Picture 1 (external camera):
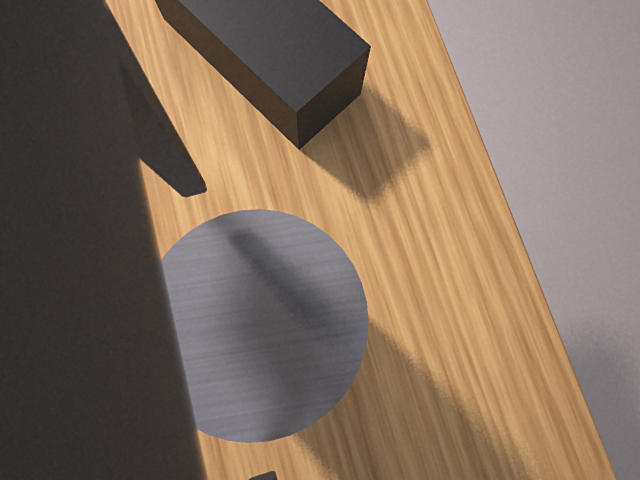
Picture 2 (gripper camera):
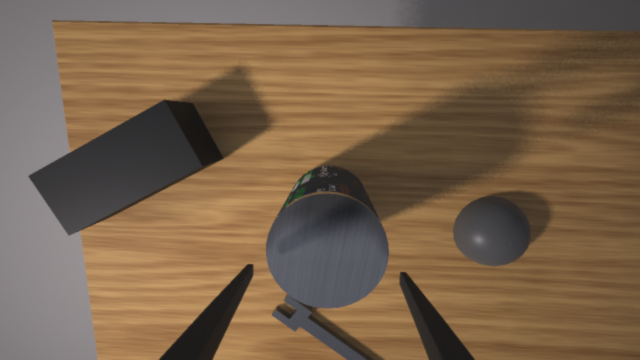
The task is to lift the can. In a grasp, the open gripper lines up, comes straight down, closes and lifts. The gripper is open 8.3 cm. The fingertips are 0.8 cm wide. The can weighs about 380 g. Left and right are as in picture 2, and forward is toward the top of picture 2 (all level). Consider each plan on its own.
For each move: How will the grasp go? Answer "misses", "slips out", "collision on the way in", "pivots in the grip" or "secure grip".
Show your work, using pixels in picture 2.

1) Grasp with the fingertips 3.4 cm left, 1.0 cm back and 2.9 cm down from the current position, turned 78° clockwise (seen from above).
Open fingertips: [263, 205] and [288, 318]
Their height above the table: 9.3 cm
Way in: clear.
The fingers overlap it by 1.7 cm from their tips.
They meet a corner or a slope.
That's too steep for friction to hold.
Answer: slips out

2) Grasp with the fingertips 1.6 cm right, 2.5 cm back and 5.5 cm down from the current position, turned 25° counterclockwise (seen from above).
Open fingertips: [297, 285] and [399, 248]
Their height above the table: 6.6 cm
Way in: clear.
The fingers overlap it by 4.4 cm from their tips.
They meet a corner or a slope.
That's too steep for friction to hold.
Answer: slips out
